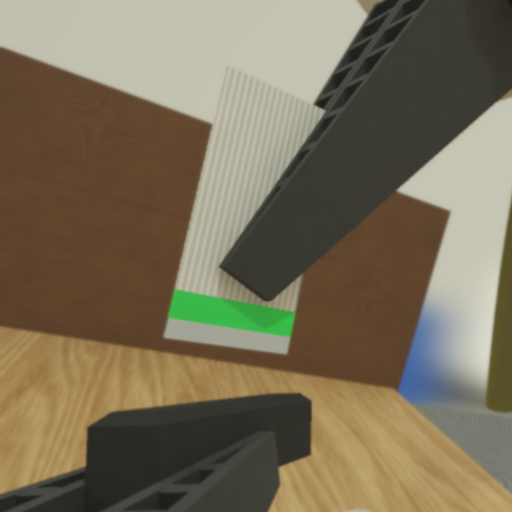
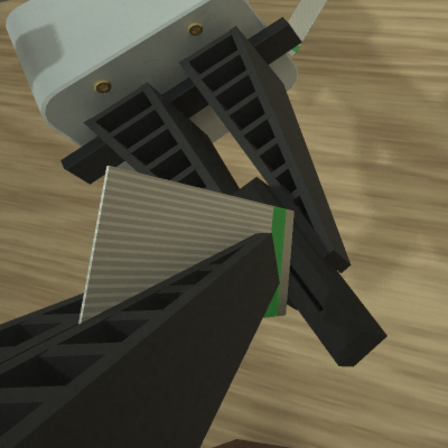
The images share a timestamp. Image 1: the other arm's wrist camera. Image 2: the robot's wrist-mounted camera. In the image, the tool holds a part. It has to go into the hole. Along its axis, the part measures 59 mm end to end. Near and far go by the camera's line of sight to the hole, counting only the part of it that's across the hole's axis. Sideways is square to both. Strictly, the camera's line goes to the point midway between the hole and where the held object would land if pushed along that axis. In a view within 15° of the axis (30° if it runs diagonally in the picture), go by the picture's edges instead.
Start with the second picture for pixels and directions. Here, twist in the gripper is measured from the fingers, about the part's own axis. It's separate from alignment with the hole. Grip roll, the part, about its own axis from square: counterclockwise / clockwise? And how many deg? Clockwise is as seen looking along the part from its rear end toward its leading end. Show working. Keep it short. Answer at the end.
Across its leading end, its midline runs from (284, 313) to (292, 212)
Square in the fingers, that would run from (284, 313) to (292, 212)
So it's rolled about 0°
=> 0 degrees
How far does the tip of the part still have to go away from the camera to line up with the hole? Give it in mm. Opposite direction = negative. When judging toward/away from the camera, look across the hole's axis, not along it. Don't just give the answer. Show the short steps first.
The second picture: leading end at (288, 261), hole at (294, 273)
The first picture: leading end at (229, 346), hole at (237, 399)
Let g be the gap along the axis, d the offset away from the second picture's camera, and s the offset downward in the second picture
s ≈ -1.9 mm
In the second picture it looks 2.4 mm out along the axis: 0.39 g + 0.92 d + 0.01 s = 2.4
In the first picture it looks 11.4 mm out along the axis: 1.0 g - 0.05 d = 11.4
Solving: g = 11.3 mm, d = -2.2 mm
=> 2.2
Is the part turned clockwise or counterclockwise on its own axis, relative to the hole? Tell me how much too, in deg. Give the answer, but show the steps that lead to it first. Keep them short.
Across its leading end, its midline runs from (284, 313) to (292, 212)
Matched to the hole, that would run from (317, 299) to (261, 226)
So it's rolled about 41° clockwise
=> Clockwise, 41 degrees
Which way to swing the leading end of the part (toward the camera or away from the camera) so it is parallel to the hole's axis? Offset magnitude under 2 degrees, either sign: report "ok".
ok
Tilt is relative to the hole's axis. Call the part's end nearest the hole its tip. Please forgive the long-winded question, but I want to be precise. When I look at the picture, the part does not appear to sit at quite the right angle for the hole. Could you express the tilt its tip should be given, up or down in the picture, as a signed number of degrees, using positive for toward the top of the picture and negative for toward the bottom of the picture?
-10°
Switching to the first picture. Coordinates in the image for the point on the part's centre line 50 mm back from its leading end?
(276, 129)
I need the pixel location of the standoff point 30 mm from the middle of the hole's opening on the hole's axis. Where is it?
(240, 260)
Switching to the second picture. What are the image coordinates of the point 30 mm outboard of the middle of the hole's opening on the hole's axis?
(243, 250)
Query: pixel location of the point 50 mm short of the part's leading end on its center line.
(139, 252)
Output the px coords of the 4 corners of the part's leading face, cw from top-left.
(291, 212), (294, 212), (285, 313), (283, 313)
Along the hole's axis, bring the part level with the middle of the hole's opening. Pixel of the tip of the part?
(304, 269)
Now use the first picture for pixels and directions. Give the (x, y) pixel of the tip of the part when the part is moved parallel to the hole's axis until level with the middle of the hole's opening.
(228, 399)
